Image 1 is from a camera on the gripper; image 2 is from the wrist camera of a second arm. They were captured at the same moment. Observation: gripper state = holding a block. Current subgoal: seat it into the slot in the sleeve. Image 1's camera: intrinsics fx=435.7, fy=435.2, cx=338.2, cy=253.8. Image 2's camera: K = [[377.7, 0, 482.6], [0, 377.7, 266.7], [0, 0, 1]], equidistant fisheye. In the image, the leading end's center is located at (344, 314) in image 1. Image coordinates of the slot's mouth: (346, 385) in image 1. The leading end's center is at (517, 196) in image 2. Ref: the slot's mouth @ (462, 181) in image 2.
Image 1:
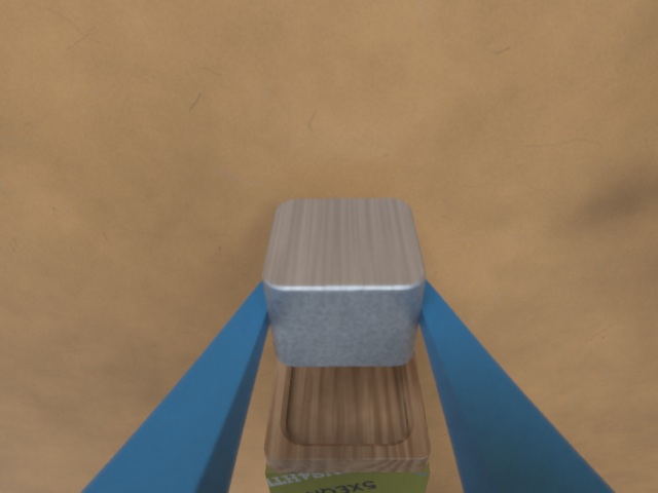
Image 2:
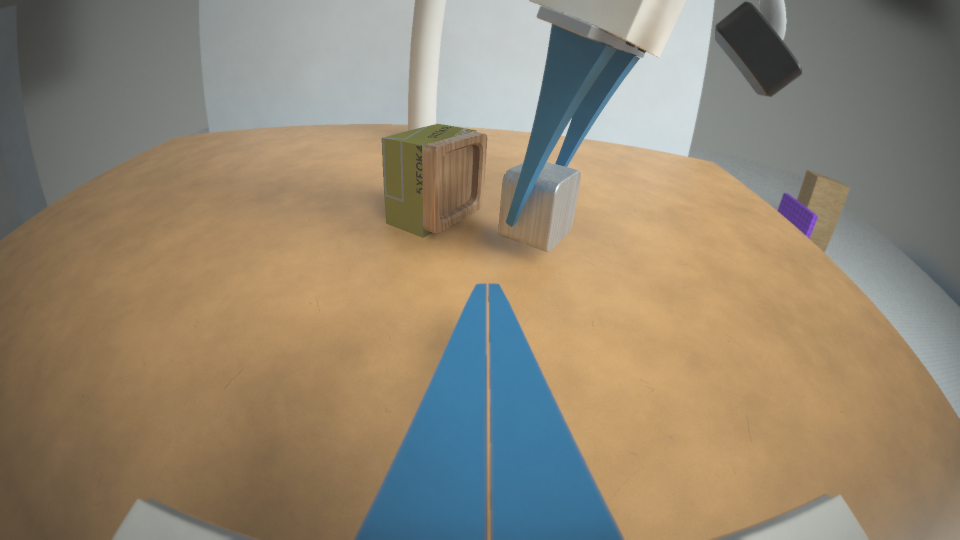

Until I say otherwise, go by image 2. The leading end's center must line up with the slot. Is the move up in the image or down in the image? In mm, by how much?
0.7 mm down

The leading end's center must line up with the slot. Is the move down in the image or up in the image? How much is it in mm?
0.7 mm down

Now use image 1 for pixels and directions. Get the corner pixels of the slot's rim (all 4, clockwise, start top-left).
(293, 340), (398, 340), (411, 440), (282, 441)

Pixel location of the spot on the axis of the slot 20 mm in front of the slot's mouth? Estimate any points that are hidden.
(346, 356)

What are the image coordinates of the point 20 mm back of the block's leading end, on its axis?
(343, 273)

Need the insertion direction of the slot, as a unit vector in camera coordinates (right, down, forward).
[0.01, 0.78, 0.63]

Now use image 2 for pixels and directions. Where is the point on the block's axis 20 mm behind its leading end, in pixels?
(543, 203)

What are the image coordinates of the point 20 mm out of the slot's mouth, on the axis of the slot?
(485, 188)

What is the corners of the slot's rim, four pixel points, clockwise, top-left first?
(441, 156), (482, 143), (479, 202), (440, 223)

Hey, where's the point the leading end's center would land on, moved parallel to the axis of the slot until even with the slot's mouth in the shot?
(462, 180)

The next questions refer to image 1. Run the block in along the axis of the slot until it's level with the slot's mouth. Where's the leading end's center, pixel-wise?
(344, 386)

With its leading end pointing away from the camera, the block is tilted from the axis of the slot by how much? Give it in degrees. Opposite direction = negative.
0

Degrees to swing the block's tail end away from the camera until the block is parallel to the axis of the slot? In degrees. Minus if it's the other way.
0
